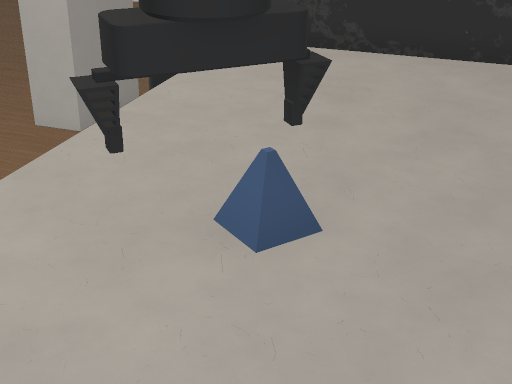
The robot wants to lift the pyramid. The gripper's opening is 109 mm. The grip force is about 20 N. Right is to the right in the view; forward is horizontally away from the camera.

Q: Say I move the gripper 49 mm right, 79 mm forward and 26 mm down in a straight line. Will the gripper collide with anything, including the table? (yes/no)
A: no
